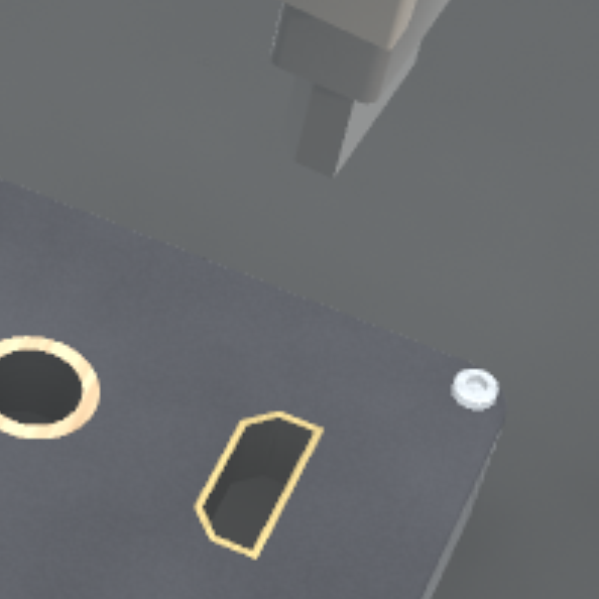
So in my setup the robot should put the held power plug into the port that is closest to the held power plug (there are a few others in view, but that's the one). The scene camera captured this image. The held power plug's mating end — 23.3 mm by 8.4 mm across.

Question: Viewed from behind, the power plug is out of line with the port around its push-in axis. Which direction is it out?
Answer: Clockwise
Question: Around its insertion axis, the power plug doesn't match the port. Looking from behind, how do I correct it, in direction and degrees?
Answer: Counter-clockwise by 4°
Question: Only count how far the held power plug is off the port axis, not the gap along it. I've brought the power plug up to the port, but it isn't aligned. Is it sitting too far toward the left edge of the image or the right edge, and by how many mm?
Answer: The left edge, 1.5 mm
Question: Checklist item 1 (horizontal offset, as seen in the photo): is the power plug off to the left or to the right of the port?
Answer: Left
